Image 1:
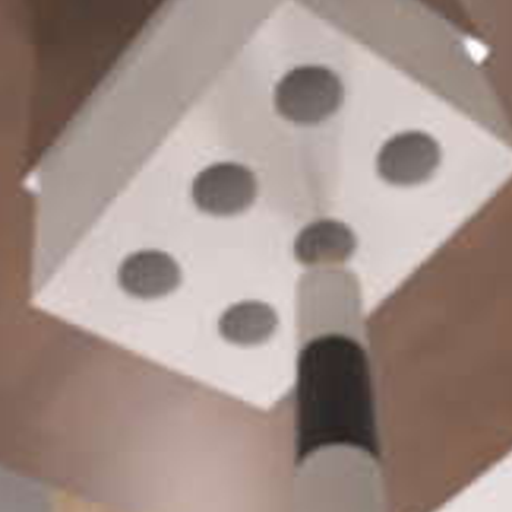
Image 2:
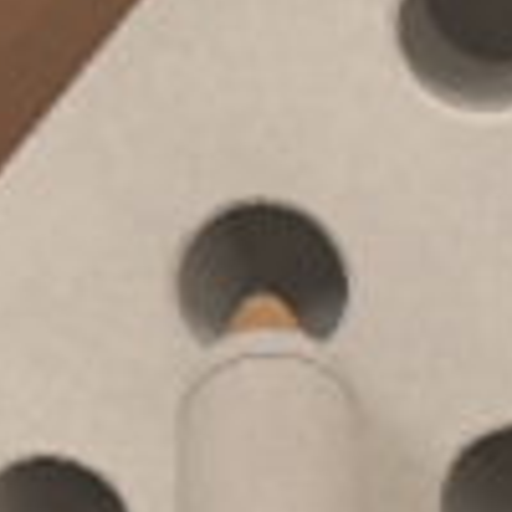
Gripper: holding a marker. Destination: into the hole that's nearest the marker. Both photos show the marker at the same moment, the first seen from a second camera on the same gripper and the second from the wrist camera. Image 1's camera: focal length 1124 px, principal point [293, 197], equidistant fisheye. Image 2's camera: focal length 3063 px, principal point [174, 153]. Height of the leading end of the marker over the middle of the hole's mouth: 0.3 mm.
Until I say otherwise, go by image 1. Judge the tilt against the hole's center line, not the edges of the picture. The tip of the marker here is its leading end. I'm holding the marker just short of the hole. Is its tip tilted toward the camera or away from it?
Away from the camera.

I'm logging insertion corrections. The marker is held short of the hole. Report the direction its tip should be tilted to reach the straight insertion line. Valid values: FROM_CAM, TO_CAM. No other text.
TO_CAM

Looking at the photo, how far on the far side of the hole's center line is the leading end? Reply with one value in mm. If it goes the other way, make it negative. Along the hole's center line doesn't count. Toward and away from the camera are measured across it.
0

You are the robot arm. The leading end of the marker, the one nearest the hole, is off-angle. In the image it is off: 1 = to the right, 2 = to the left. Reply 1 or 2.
1

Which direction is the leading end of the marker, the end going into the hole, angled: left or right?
right

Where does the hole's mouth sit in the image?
[325, 246]

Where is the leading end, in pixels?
[325, 247]

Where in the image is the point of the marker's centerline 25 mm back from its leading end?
[329, 312]

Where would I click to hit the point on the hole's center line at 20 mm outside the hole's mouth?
[343, 319]

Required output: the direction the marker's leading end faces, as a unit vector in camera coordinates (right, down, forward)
[0.00, -0.39, 0.92]

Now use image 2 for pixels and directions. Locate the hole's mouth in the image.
[261, 289]

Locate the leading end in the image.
[260, 290]

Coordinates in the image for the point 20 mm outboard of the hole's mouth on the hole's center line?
[225, 349]

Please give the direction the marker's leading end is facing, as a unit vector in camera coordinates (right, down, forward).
[0.00, -0.39, 0.92]

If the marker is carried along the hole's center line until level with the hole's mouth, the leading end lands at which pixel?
[261, 289]

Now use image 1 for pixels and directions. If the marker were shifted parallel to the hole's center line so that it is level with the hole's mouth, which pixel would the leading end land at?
[325, 246]
